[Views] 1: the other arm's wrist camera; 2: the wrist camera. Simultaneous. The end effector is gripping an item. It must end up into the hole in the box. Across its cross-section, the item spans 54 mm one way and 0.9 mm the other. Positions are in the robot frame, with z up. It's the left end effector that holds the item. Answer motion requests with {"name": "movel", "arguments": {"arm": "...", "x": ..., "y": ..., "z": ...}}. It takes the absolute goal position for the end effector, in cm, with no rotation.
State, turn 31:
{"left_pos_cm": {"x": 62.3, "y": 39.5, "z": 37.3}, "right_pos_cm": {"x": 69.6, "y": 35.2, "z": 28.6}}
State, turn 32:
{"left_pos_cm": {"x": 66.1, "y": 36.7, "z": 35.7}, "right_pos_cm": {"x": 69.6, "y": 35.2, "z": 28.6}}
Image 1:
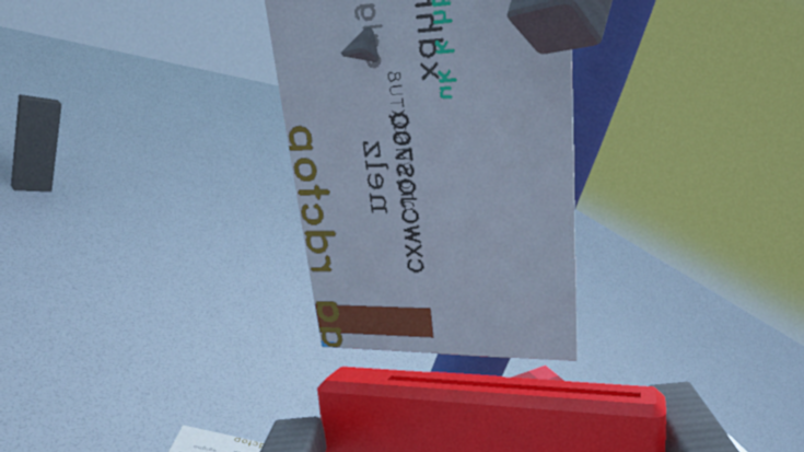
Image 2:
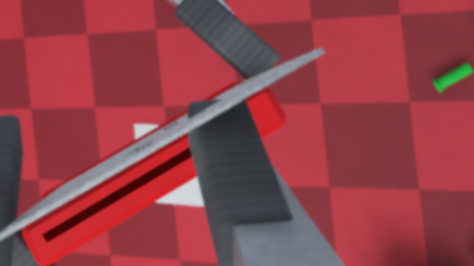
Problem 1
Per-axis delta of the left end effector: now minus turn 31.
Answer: {"x": 3.8, "y": -2.8, "z": -1.6}
